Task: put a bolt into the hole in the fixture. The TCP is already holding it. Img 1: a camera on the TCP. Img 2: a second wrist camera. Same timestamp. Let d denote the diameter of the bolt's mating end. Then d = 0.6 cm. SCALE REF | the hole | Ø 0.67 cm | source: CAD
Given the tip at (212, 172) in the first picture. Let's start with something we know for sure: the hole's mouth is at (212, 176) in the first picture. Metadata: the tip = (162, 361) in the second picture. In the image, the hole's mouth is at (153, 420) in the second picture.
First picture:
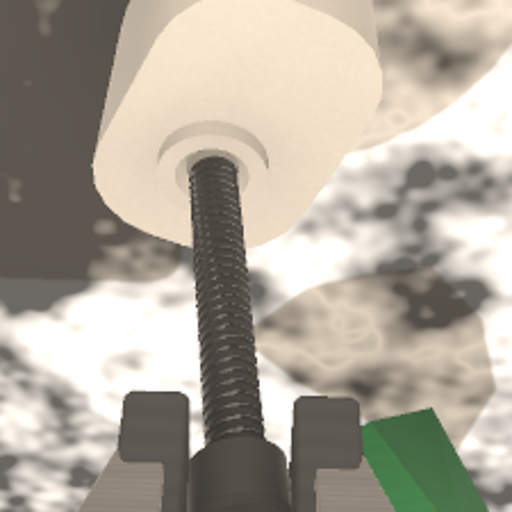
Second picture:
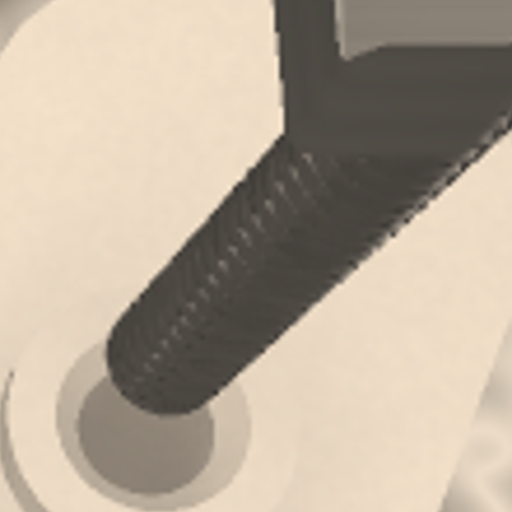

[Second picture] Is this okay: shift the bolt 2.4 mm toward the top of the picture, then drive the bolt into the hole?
Not yet. That move goes the wrong way. Tilt the bolt's back end 6.4° to the left, pivoting on its tip. Shift the bolt 2.4 mm toward the bottom of the picture. Then guide it straight in.
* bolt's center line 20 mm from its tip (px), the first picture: (224, 315)
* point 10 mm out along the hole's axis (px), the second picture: (214, 334)
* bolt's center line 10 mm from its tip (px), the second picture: (251, 271)
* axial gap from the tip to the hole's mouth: 1.6 mm
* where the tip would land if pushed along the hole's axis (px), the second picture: (153, 373)
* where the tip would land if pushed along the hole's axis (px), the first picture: (213, 162)

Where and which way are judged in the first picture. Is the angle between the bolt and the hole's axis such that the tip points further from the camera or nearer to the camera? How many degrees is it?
0.4° nearer
